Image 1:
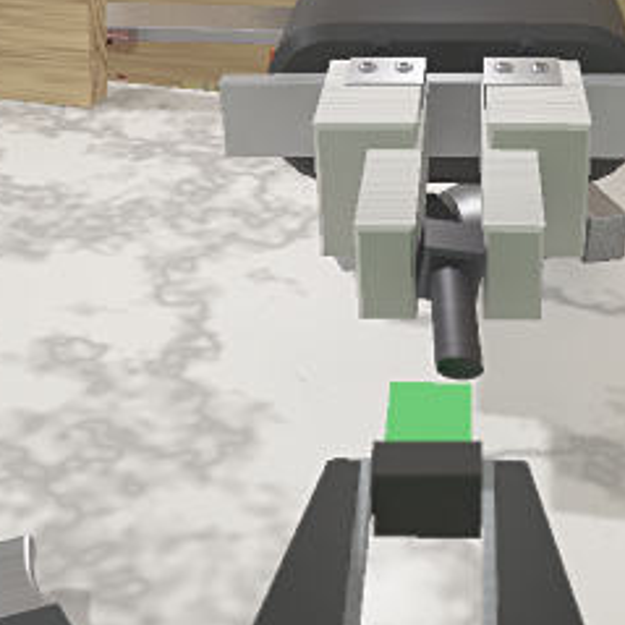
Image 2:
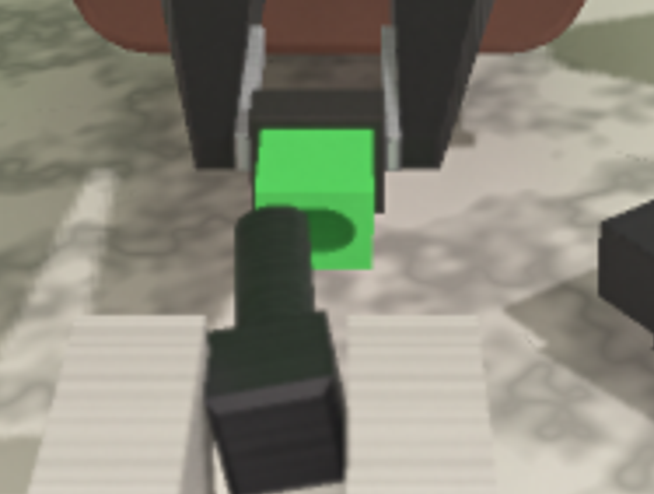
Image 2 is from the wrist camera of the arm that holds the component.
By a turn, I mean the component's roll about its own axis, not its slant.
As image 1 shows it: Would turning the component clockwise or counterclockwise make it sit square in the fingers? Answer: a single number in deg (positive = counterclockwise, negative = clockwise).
10
